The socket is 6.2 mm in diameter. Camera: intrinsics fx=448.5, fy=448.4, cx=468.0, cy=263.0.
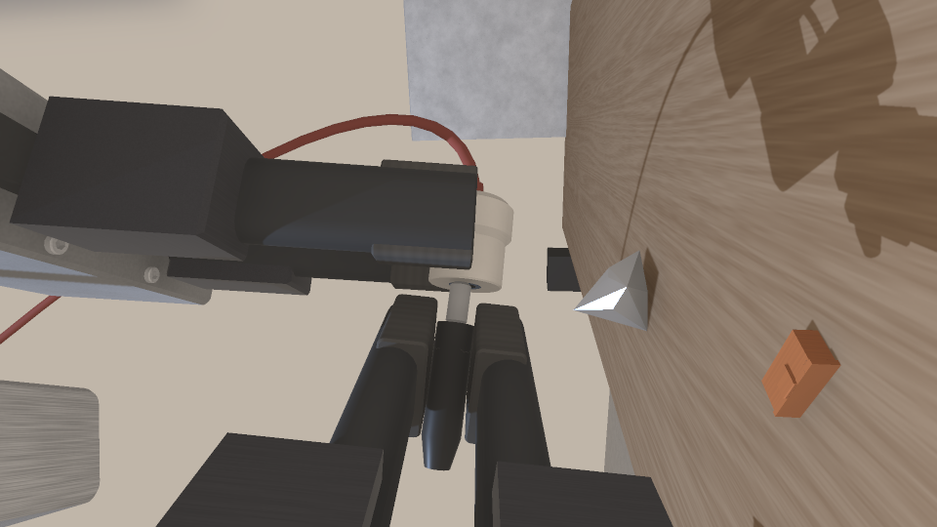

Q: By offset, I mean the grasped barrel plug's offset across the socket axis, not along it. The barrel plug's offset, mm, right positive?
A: -1 mm

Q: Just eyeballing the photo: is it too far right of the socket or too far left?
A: It's too far left.

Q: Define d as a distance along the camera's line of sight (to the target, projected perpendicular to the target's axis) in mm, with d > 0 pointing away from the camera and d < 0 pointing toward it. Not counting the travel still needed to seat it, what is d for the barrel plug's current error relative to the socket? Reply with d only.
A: -4

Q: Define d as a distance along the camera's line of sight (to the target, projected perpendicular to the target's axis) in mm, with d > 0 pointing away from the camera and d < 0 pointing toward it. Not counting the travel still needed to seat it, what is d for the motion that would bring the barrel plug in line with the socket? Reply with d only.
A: 4
